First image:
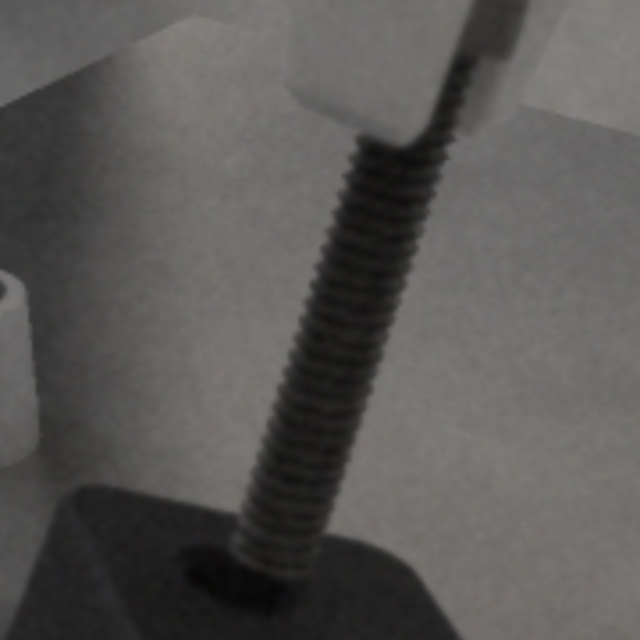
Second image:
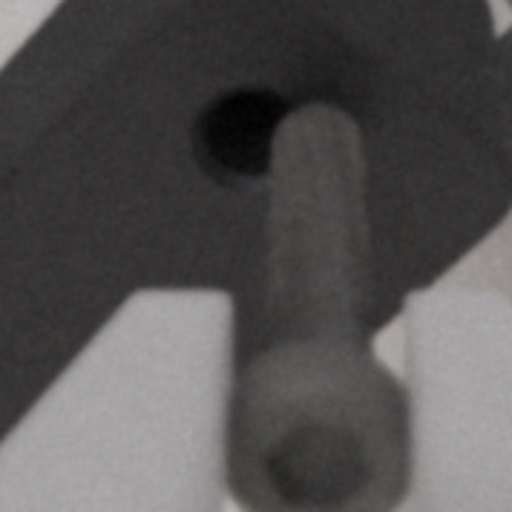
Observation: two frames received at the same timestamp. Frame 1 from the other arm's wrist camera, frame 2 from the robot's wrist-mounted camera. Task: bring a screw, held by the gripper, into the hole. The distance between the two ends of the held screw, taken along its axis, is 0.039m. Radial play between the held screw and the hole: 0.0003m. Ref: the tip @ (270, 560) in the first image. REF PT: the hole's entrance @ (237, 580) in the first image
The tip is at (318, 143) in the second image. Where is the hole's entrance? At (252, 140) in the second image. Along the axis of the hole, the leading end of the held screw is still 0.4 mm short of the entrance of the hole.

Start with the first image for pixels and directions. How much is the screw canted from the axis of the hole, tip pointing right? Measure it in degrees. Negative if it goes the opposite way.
+6

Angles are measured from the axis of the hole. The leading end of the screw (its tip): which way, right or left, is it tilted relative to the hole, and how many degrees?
Right, 6°

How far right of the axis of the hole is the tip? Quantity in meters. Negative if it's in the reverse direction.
+0.0014

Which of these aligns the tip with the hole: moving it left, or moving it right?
left

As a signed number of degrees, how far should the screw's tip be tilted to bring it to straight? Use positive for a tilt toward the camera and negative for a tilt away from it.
-3°

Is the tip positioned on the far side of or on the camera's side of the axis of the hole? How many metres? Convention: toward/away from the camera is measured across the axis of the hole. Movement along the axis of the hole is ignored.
far side, 0.0041 m

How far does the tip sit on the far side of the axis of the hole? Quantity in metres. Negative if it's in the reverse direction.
+0.0041
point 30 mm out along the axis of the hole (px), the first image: (428, 151)
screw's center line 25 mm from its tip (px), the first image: (386, 195)
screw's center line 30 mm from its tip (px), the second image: (318, 372)
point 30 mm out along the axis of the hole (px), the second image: (229, 423)
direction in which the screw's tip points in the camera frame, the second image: [0.00, -0.42, 0.91]
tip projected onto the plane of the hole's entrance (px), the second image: (318, 140)
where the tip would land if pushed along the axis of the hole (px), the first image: (267, 566)

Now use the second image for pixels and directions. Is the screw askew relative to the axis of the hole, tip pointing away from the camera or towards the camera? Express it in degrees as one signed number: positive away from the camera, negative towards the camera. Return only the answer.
+7

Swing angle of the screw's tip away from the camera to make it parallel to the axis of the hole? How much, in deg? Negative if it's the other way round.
-7
